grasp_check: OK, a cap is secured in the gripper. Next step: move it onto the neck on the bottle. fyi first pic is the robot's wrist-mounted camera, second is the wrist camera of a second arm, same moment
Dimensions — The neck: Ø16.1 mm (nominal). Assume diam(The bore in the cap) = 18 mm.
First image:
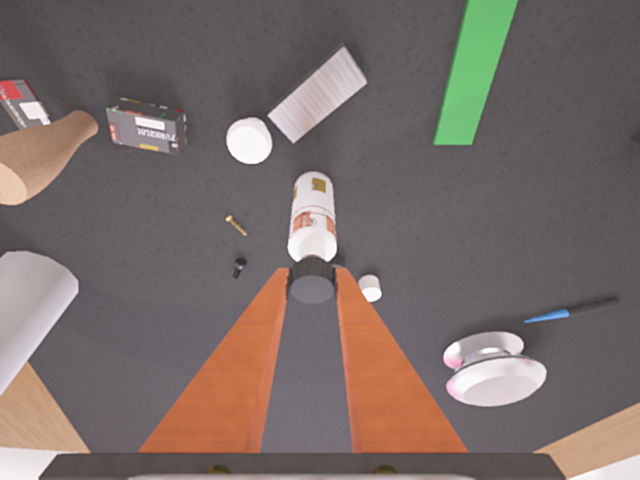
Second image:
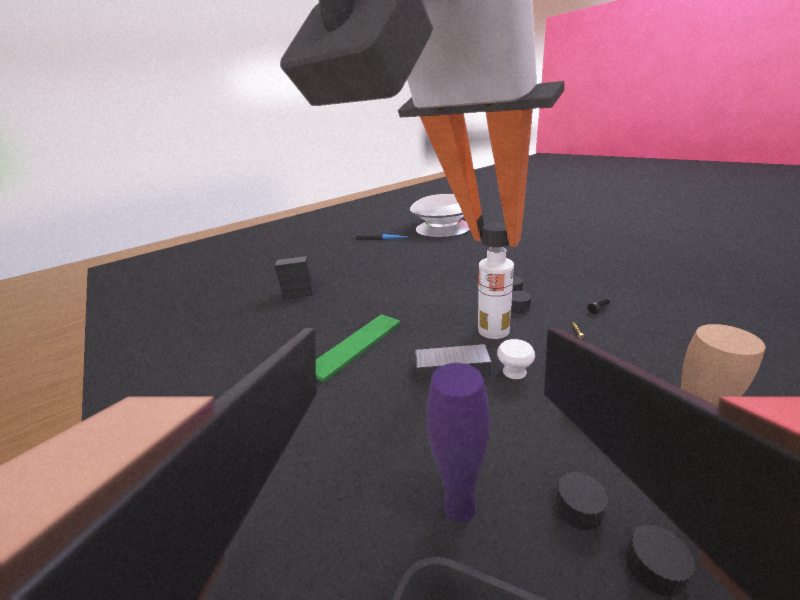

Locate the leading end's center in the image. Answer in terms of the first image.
(312, 270)
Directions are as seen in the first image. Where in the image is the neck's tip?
(312, 263)
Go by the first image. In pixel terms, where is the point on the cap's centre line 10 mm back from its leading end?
(312, 284)
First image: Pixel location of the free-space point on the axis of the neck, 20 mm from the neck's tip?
(311, 289)
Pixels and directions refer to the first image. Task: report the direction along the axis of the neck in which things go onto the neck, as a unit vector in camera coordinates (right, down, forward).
[0.00, -0.64, 0.76]
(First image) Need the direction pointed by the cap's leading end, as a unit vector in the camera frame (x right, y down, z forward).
[0.00, -0.65, 0.76]
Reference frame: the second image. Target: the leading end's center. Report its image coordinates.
(496, 242)
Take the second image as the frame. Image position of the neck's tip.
(496, 249)
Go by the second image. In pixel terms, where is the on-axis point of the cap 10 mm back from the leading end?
(497, 231)
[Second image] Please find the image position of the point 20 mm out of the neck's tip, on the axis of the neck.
(497, 227)
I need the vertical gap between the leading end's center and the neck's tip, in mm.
6.2 mm
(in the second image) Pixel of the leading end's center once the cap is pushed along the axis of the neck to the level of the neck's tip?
(496, 249)
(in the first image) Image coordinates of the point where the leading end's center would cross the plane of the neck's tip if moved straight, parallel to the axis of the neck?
(312, 263)
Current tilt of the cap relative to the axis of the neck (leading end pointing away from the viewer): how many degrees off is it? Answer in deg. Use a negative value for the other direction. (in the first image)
-1
